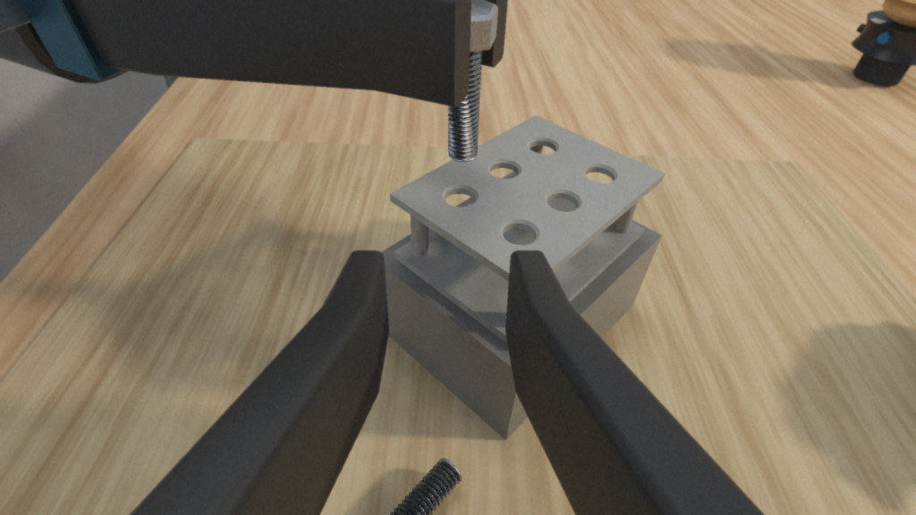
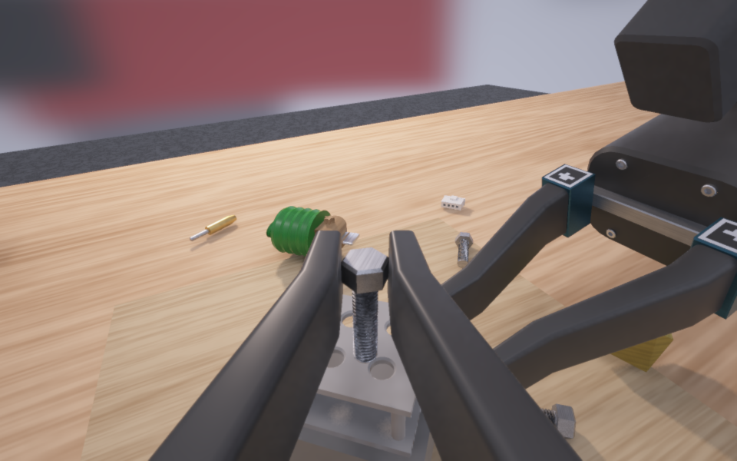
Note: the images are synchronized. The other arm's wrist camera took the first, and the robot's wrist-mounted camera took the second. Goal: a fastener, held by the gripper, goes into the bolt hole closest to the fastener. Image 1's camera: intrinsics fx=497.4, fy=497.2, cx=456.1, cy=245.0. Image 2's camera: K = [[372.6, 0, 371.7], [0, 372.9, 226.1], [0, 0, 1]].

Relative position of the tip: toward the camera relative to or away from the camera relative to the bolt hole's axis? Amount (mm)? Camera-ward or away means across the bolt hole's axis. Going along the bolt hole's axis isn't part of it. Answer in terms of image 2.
Toward, 2 mm
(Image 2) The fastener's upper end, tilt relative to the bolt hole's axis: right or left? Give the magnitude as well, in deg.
Right, 3 degrees
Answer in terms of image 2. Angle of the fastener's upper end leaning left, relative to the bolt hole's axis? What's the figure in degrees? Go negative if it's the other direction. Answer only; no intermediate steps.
-3
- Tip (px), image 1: (462, 154)
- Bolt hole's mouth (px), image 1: (460, 195)
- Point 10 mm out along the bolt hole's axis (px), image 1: (461, 164)
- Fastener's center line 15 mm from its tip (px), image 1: (463, 103)
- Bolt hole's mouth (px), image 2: (382, 368)
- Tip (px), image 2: (365, 354)
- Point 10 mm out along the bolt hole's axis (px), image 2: (381, 347)
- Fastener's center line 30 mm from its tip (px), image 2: (365, 280)
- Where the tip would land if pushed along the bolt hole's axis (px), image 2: (366, 373)
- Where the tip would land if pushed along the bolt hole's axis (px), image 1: (461, 183)
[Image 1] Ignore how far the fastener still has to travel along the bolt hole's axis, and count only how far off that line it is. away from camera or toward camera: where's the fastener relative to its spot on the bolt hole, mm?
away from camera, 6 mm
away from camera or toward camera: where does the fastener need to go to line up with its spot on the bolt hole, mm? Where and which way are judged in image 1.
toward camera, 6 mm
